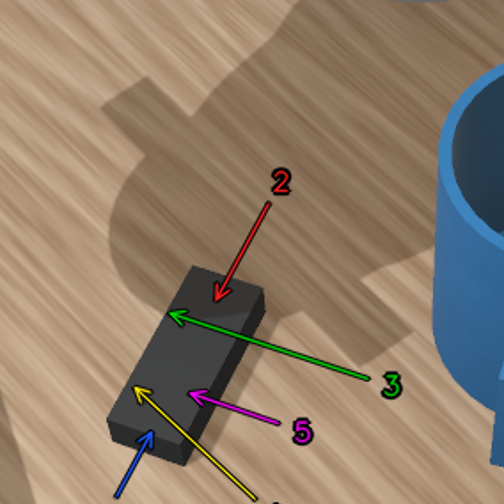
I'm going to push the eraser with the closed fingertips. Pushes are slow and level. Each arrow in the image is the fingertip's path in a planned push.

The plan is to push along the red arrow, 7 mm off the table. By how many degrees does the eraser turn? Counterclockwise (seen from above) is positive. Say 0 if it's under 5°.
0
